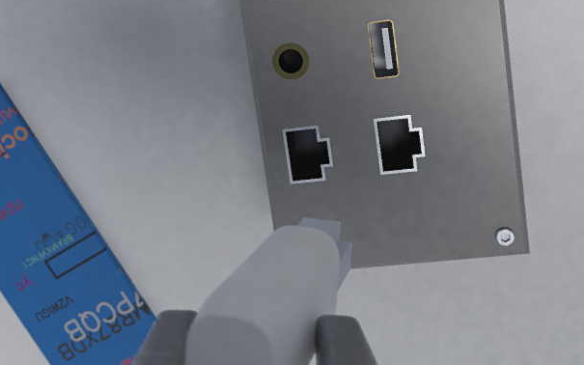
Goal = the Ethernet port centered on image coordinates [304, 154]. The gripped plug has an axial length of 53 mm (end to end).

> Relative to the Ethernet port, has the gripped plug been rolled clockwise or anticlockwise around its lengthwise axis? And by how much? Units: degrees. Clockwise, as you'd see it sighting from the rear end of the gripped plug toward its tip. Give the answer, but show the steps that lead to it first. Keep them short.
Across its tip, its midline runs from (296, 247) to (345, 254)
Matched to the Ethernet port, that would run from (297, 252) to (345, 249)
So it's rolled about 10° clockwise
Answer: 10° clockwise
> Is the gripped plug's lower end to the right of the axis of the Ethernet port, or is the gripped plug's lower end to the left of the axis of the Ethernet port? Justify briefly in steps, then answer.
Tip at (320, 251), Ethernet port at (304, 154)
Gap along the axis ≈ 50.9 mm
Pushed straight in, it lands at (333, 170)
Its miss has a component of 32.1 px to the right
Scale that way ≈ 4.21 px/mm
Offset = 32.1 / 4.21 = 7.6 mm
Answer: right
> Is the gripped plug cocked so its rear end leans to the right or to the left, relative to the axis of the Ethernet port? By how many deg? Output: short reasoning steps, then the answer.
Tip at (320, 251)
30 mm back along its center line: (277, 310)
If it were straight, that would be at (308, 330)
The difference has a component of 34.5 px to the left
At about 7.02 px/mm, that's 34.5 / 7.02 = 4.9 mm
Its rear end leans asin(4.9 / 30) = 9° that way, so its tip points to the right
Answer: 9° left
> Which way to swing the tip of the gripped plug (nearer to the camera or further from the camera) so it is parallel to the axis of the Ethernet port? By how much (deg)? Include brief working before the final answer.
If it were straight, the gripped plug would be seen about 22° from end-on
It's seen about 20° from end-on
Its rear end leans 22 - 20 = 2° nearer to the camera, so its tip points further from the camera
Answer: 2° nearer
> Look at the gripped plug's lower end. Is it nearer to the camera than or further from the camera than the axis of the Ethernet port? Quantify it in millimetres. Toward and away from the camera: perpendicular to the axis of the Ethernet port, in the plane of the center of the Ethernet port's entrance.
2.1 mm further
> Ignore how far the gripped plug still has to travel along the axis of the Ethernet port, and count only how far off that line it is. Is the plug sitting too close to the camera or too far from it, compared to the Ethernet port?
Too far
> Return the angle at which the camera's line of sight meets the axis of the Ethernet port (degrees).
16
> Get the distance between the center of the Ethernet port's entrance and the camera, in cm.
19.9 cm
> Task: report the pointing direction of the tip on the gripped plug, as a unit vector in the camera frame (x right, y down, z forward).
[0.28, -0.08, 0.96]
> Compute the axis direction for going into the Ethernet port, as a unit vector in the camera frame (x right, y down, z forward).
[0.13, -0.17, 0.98]
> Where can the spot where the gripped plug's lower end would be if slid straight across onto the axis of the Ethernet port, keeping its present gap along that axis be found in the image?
(281, 230)
